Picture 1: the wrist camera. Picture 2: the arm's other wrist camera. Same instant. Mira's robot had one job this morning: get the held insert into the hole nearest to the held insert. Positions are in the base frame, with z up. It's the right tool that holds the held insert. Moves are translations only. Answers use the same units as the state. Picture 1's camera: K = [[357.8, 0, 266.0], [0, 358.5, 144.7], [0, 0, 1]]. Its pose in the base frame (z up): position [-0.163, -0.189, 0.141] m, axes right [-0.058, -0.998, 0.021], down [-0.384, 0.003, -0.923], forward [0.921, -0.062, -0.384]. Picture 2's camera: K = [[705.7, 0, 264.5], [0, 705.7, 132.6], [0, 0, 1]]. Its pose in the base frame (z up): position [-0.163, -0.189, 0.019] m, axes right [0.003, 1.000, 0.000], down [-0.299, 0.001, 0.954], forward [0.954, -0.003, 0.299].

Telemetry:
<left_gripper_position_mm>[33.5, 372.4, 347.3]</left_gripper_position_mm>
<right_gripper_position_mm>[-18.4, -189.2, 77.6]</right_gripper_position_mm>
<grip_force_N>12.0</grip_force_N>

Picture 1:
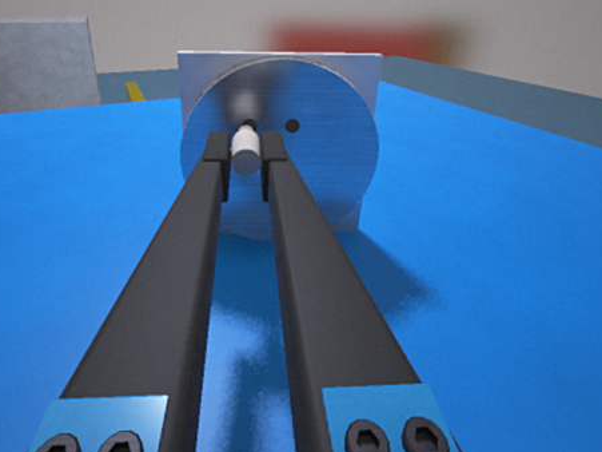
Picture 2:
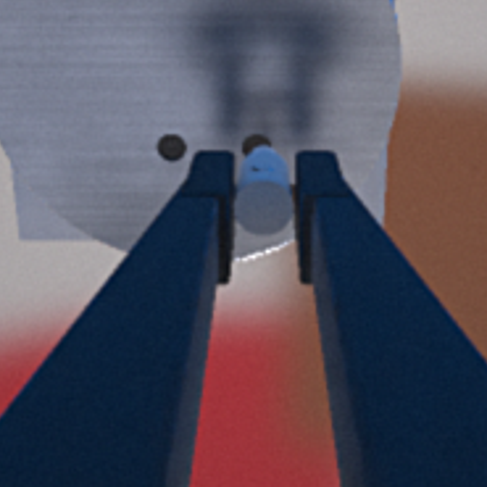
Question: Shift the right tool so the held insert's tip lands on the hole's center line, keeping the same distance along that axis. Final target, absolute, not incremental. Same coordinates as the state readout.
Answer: [-18.4, -191.1, 77.6]
